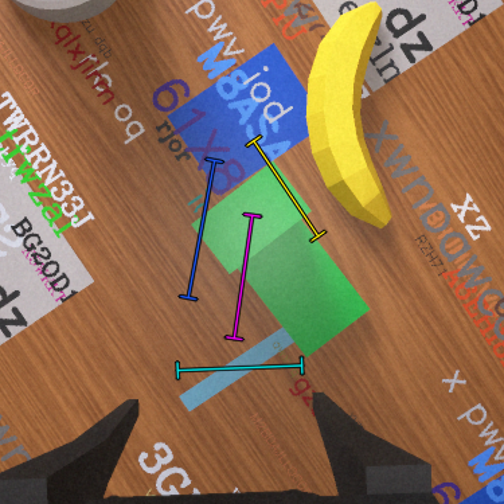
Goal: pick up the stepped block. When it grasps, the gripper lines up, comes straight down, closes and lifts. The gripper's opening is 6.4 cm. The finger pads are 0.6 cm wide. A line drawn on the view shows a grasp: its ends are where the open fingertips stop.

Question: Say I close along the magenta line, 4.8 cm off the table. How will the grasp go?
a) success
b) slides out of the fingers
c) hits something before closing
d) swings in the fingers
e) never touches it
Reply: c
